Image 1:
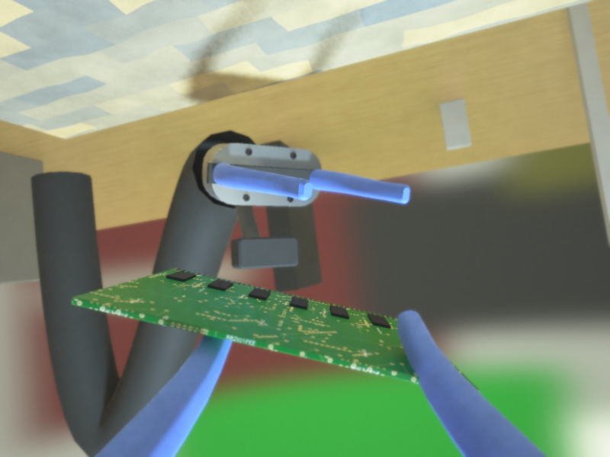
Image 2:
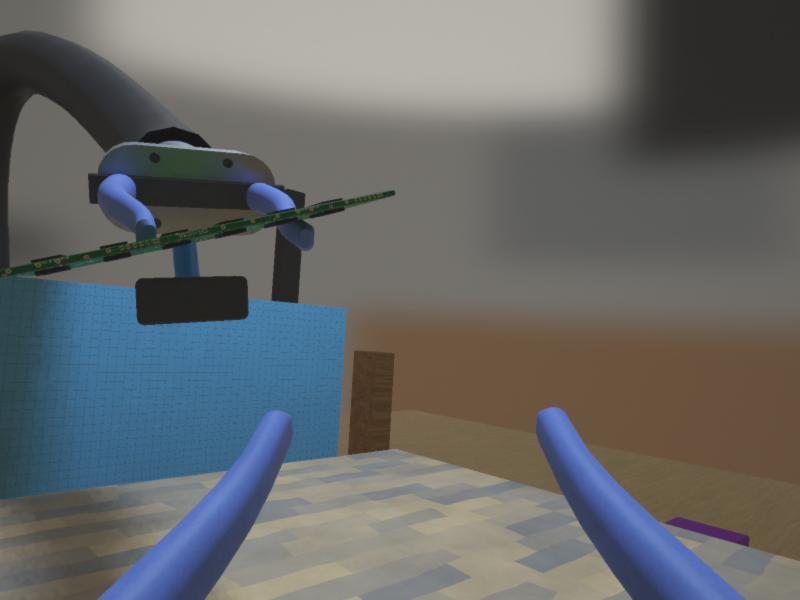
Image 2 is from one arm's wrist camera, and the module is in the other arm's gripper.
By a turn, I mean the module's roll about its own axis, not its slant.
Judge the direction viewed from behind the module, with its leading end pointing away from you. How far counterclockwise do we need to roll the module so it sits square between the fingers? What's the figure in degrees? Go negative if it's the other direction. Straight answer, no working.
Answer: 13
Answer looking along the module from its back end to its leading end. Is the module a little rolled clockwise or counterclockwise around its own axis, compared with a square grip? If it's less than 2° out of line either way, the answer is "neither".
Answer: Clockwise
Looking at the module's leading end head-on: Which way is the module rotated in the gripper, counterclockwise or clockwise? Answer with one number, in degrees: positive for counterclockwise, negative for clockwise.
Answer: 13
